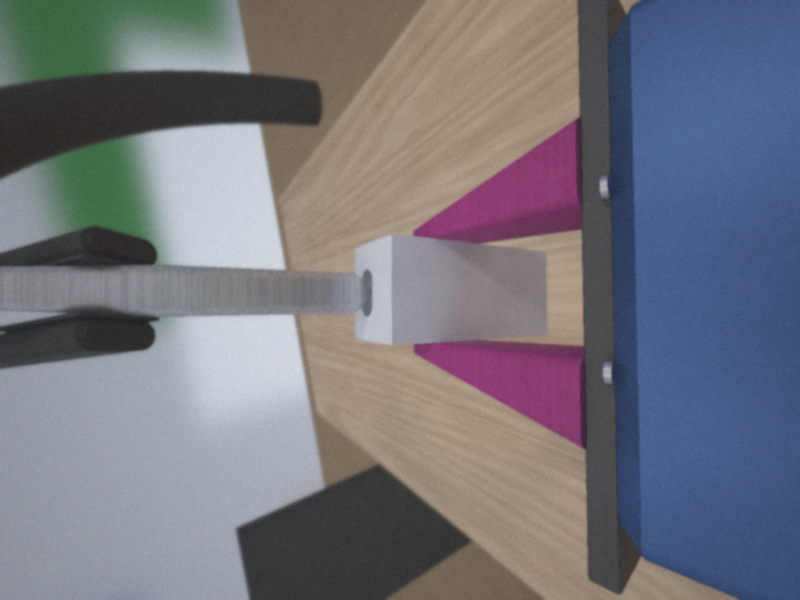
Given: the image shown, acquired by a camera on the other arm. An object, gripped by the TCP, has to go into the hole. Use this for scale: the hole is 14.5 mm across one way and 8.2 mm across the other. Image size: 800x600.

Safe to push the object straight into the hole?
Yes. It's lined up and straight, so guide it straight in.
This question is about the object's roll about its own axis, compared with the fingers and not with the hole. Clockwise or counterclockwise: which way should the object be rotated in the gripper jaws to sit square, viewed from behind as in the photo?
Counterclockwise
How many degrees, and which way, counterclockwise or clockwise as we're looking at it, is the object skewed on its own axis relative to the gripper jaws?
9 degrees clockwise
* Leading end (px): [365, 293]
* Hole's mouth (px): [366, 292]
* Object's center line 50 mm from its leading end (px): [165, 290]
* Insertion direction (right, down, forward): [0.87, 0.01, 0.50]
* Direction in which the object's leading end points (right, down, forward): [0.86, 0.00, 0.50]
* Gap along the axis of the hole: 0.5 mm
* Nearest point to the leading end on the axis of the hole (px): [365, 292]
